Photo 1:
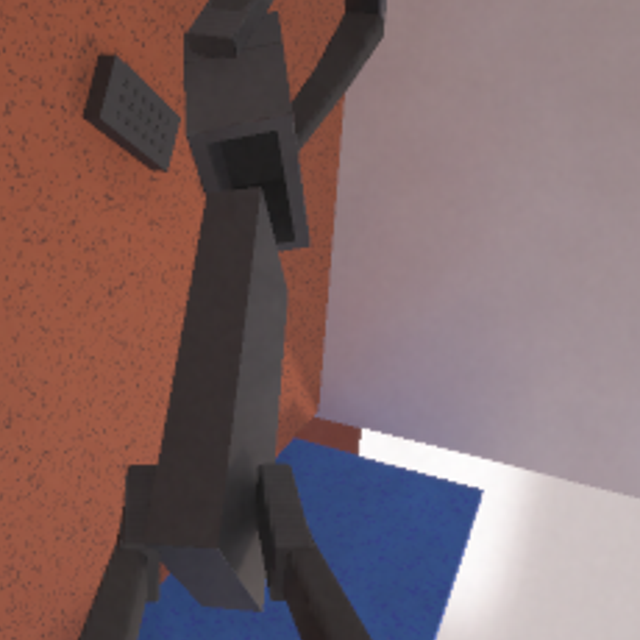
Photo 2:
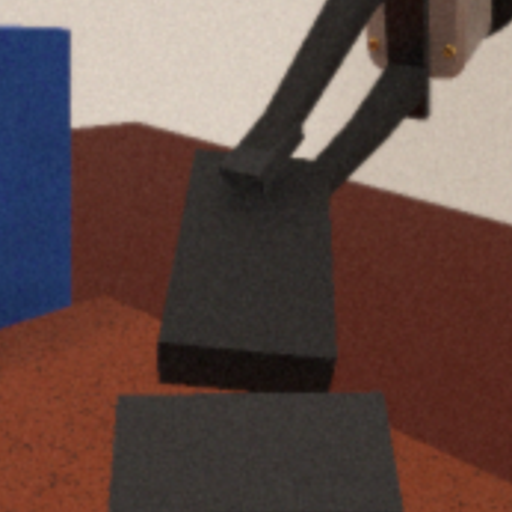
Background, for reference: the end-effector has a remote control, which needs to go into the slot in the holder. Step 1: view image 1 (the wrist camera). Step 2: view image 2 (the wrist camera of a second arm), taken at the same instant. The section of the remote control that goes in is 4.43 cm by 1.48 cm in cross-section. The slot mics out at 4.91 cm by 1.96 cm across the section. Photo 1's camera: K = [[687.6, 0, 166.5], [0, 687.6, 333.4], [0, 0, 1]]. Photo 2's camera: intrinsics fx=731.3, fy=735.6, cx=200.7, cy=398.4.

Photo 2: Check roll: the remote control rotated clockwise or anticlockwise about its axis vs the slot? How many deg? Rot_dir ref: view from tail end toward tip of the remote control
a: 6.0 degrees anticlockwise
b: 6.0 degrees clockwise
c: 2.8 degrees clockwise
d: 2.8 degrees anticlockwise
d
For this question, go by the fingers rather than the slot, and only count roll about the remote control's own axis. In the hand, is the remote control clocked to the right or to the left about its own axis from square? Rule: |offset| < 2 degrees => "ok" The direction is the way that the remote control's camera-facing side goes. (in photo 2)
right
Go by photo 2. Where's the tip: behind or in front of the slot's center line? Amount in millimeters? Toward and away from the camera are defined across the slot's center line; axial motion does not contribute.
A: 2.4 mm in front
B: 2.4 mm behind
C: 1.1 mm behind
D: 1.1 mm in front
B
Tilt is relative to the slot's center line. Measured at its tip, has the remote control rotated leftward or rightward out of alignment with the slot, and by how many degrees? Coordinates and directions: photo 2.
Leftward, 4.8°
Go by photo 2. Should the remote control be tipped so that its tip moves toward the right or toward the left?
Its tip should move toward the right.
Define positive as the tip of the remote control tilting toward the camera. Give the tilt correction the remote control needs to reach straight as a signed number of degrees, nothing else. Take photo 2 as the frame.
-8.6
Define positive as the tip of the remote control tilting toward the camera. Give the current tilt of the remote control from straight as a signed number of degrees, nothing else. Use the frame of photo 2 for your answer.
8.6
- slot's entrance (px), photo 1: [254, 196]
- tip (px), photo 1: [250, 246]
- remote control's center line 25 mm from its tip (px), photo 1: [241, 315]
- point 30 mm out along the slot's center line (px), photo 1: [262, 277]
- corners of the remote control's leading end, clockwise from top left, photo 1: [206, 192], [261, 186], [288, 292], [241, 295]
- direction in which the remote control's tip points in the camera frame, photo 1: [0.16, -0.82, 0.55]
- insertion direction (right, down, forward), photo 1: [0.00, -0.86, 0.51]
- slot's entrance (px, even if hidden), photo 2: [247, 427]
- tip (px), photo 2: [244, 371]
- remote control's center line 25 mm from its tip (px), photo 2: [249, 307]
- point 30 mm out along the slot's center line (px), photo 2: [243, 329]
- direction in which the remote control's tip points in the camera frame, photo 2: [-0.09, 0.73, -0.68]
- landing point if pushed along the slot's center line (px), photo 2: [247, 433]
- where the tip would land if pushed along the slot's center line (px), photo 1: [246, 198]
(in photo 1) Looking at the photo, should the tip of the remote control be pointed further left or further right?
It should be pointed further left.
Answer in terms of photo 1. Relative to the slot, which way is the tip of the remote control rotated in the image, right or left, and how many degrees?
Right, 8.7 degrees
